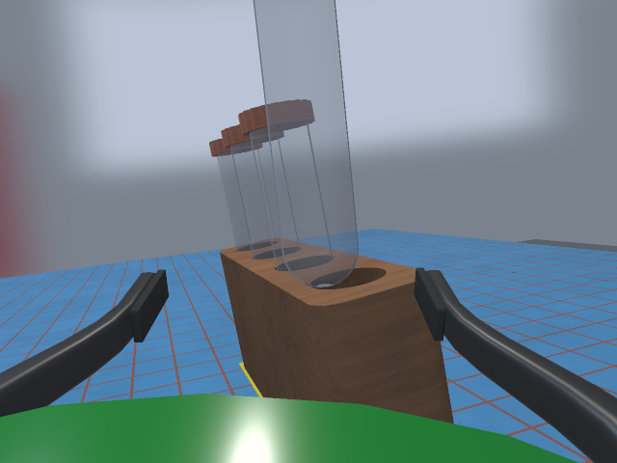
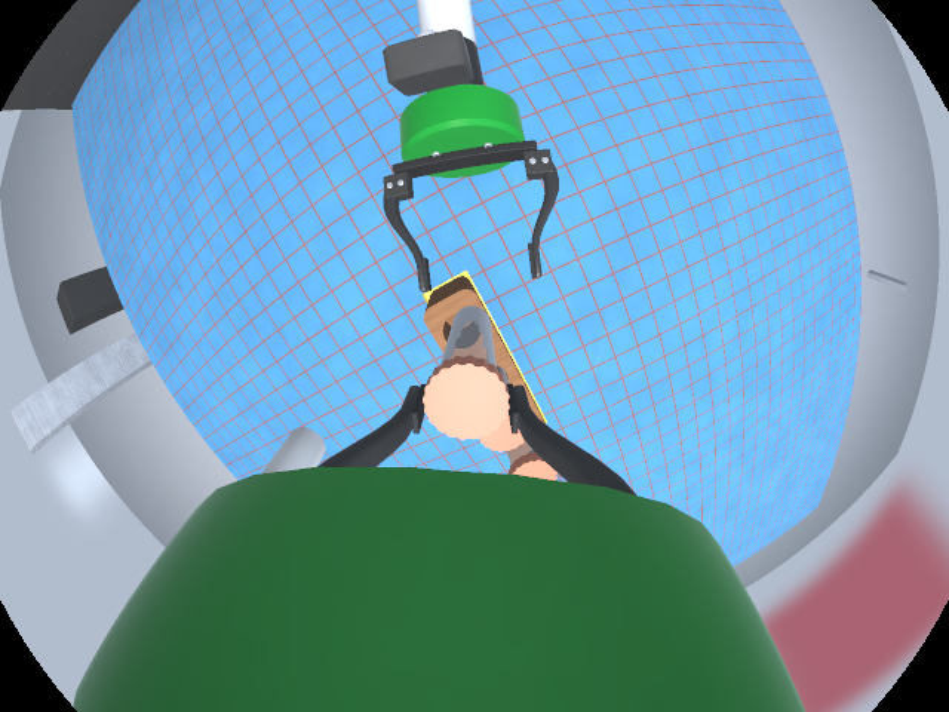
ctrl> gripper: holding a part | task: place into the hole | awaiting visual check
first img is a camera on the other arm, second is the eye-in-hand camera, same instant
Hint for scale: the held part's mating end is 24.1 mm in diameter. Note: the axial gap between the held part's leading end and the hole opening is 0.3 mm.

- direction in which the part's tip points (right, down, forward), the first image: [0.11, 0.99, 0.13]

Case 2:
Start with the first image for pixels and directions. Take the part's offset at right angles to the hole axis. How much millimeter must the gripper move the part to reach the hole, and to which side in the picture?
8.0 mm to the right

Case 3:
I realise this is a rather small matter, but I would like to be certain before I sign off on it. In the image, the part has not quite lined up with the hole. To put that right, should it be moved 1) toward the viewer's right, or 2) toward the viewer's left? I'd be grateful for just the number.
1

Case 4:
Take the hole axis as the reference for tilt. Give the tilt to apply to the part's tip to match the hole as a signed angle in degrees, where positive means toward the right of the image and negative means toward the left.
+5°

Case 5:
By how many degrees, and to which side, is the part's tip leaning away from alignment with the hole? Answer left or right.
5 degrees, left
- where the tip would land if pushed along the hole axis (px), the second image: [472, 319]
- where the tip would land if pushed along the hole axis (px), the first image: [324, 286]
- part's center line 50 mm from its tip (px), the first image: [307, 126]

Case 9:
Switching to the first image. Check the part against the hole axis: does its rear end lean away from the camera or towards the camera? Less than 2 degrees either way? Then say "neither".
neither

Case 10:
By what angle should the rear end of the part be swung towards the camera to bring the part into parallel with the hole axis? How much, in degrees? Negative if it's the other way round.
-1
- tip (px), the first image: [324, 285]
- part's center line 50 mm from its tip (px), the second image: [470, 343]
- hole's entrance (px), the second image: [461, 330]

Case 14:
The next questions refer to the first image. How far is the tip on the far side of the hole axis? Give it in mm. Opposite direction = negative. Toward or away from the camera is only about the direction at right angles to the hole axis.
-6.6

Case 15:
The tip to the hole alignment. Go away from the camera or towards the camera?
away
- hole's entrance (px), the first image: [347, 277]
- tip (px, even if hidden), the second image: [472, 320]
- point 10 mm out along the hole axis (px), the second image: [462, 335]

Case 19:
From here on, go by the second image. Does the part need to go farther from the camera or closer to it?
Farther from the camera, by 6.3 mm.

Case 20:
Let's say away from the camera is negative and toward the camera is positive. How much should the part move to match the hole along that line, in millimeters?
-6.3 mm
